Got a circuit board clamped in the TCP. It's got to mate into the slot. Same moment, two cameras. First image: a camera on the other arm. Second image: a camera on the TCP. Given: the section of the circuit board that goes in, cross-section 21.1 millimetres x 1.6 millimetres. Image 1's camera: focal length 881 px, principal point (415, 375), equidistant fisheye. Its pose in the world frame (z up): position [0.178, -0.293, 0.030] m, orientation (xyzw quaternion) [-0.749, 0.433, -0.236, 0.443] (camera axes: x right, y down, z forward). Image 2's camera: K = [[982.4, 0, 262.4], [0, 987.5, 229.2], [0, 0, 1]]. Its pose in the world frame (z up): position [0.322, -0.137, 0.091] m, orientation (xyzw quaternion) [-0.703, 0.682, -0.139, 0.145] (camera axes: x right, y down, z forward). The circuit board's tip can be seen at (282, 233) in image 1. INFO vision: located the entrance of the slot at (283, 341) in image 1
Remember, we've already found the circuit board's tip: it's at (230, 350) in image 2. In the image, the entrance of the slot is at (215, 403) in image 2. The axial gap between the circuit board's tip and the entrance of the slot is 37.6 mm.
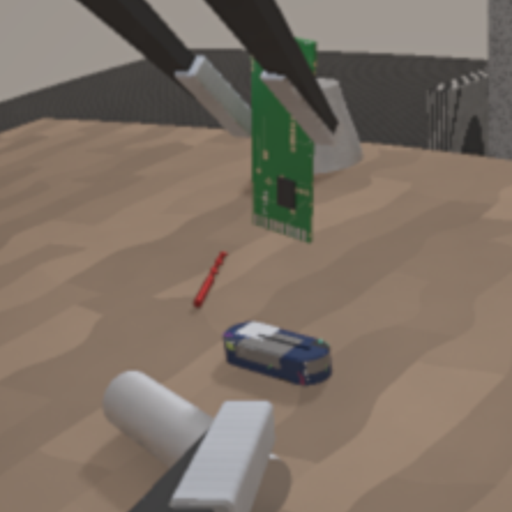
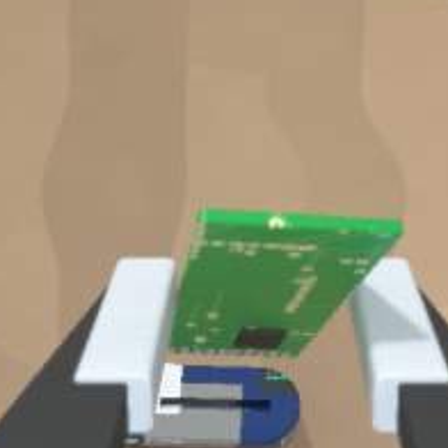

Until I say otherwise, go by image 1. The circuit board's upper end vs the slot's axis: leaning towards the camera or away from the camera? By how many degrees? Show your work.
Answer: If it were straight, the circuit board would be seen about 70° from end-on
It's seen about 62° from end-on
Its upper end leans 70 - 62 = 8° towards the camera, so its tip points away from the camera
So: 8° towards
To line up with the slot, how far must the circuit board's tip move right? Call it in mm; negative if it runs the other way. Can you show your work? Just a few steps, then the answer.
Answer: Tip at (282, 233), slot at (283, 341)
Gap along the axis ≈ 37.6 mm
Pushed straight in, it lands at (293, 344)
Its miss has a component of 9.6 px right
Scale that way ≈ 3.14 px/mm
Offset = 9.6 / 3.14 = 3.1 mm
So: -3.1
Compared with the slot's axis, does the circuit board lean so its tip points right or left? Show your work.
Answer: Tip at (282, 233)
30 mm back along its center line: (282, 140)
If it were straight, that would be at (273, 136)
The difference has a component of 8.3 px right
At about 3.52 px/mm, that's 8.3 / 3.52 = 2.4 mm
Its upper end leans asin(2.4 / 30) = 5° that way, so its tip points left
So: Left
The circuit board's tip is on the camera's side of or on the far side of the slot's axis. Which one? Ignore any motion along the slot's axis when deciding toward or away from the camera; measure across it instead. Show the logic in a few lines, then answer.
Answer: Image 1: tip at (282, 233), slot at (283, 341)
Image 2: tip at (230, 350), slot at (215, 403)
Let g be the gap along the axis, d the offset away from image 1's camera, and s the offset to the right in image 1
s ≈ 3.1 mm
In image 1 it looks 32.2 mm out along the axis: 0.89 g + 0.45 d = 32.2
In image 2 it looks 7.7 mm out along the axis: 0.23 g + 0.87 d + 0.44 s = 7.7
Solving: g = 37.5 mm, d = -2.6 mm
So: Camera's side
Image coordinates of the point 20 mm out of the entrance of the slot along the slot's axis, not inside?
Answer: (277, 284)
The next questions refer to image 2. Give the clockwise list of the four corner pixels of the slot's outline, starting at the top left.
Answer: (160, 396), (270, 400), (270, 411), (159, 407)
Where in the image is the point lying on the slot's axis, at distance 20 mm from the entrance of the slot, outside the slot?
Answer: (209, 377)
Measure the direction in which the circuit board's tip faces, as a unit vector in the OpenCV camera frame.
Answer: [-0.15, 0.33, 0.93]
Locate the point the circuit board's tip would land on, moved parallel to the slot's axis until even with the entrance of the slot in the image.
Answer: (236, 405)
